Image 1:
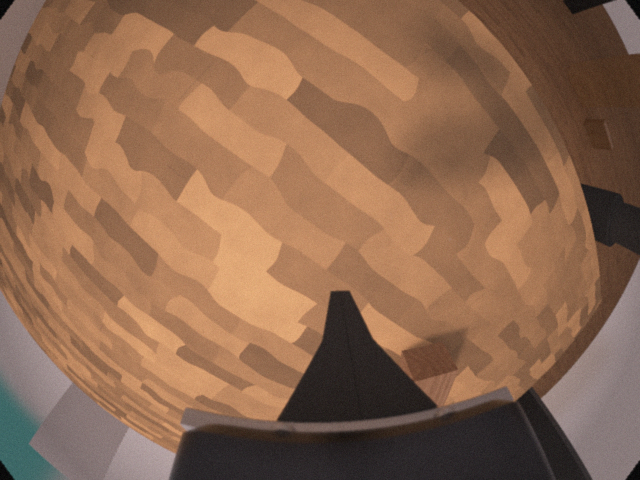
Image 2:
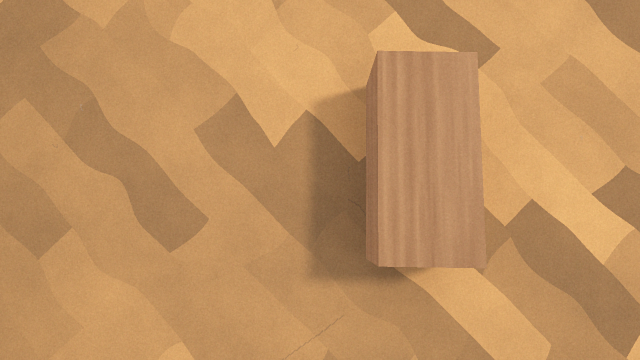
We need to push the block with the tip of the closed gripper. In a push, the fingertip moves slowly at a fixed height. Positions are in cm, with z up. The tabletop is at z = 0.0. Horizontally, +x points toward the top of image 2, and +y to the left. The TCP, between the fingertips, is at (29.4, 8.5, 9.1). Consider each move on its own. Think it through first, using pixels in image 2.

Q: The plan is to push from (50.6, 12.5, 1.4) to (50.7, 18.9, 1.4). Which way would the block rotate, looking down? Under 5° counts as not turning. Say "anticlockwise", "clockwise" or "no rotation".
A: Center of mass: (417, 163)
Path: (496, 137) to (384, 136)
Looking along the push, its line passes 1.7 cm right of the center of mass.
Pushing on the right turns it counterclockwise.
Answer: anticlockwise

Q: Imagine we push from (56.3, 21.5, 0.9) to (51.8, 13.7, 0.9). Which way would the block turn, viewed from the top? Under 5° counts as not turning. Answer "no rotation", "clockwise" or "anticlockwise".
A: Center of mass: (417, 163)
Path: (337, 46) to (472, 118)
Looking along the push, its line passes 4.4 cm left of the center of mass.
Pushing on the left turns it clockwise.
Answer: clockwise
